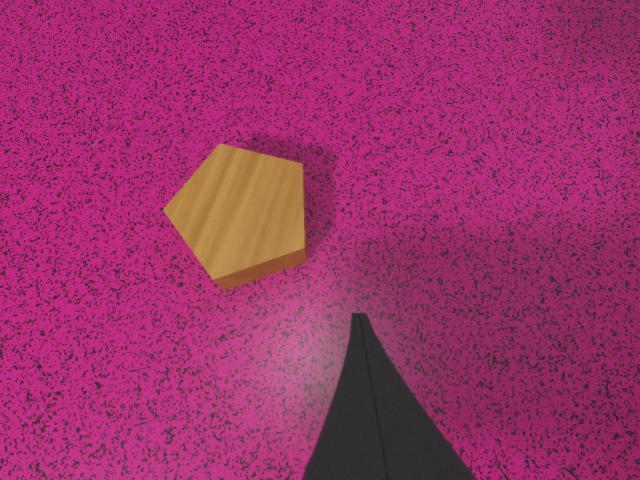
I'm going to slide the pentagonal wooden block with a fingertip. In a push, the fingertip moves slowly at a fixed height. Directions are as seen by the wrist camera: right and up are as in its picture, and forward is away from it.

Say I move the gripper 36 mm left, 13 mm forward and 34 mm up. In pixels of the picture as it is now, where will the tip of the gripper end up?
(265, 236)

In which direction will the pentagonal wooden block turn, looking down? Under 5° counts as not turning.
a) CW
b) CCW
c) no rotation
c

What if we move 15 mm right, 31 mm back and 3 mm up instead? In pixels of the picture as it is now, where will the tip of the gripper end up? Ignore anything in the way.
(416, 339)

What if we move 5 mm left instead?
(344, 327)
